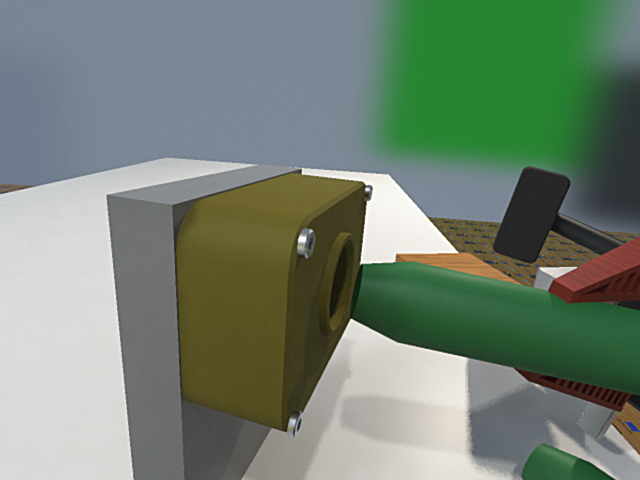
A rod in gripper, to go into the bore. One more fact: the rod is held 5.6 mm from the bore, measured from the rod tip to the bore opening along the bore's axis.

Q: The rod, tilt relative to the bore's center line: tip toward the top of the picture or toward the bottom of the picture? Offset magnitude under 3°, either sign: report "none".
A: none

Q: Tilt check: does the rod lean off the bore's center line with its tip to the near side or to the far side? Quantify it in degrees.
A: 16° to the near side
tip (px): x=356, y=290
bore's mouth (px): x=342, y=285
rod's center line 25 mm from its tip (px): x=431, y=307
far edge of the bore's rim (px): x=349, y=286
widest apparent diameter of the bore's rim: 79 px
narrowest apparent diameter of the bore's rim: 16 px
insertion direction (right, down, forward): [-0.95, -0.15, 0.27]
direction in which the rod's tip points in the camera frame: [-0.98, -0.21, 0.01]
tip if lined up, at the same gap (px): x=358, y=288
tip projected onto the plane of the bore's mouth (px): x=339, y=287
